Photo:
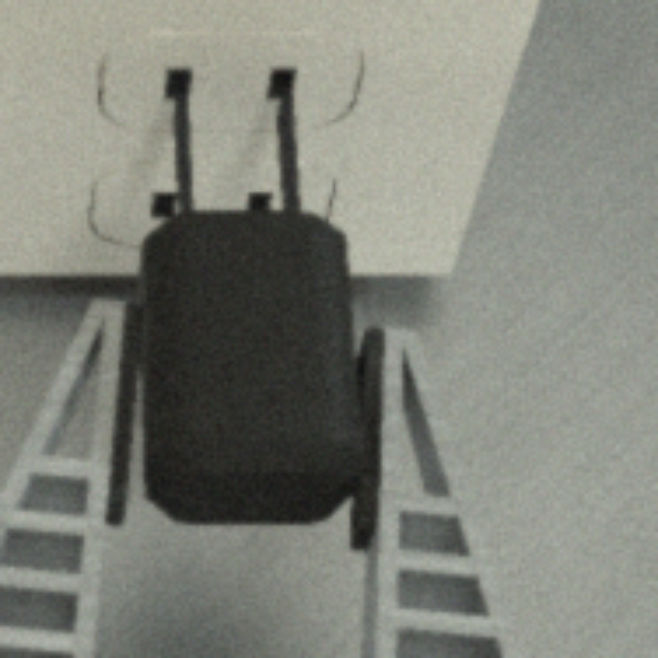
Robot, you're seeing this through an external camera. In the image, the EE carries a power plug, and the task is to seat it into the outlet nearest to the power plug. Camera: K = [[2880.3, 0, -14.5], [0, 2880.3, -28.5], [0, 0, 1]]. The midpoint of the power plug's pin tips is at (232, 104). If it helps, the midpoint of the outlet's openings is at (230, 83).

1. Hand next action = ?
It's lined up and straight, so slide it straight in.
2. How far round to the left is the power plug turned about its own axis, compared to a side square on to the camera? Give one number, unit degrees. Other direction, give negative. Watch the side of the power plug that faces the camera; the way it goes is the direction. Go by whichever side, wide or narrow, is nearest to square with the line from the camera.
-6
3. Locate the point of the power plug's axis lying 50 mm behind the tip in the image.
(253, 492)
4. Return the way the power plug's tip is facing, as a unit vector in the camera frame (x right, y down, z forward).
[0.00, -0.85, 0.52]
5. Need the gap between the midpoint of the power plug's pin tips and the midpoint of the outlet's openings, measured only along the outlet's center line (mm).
3 mm
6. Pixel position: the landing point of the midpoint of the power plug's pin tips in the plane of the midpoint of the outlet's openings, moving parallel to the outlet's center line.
(231, 83)
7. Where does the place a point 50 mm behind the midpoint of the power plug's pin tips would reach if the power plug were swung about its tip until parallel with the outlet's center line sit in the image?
(253, 492)
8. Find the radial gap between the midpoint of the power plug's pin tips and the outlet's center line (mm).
0 mm
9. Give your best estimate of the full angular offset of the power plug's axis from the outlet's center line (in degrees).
0°
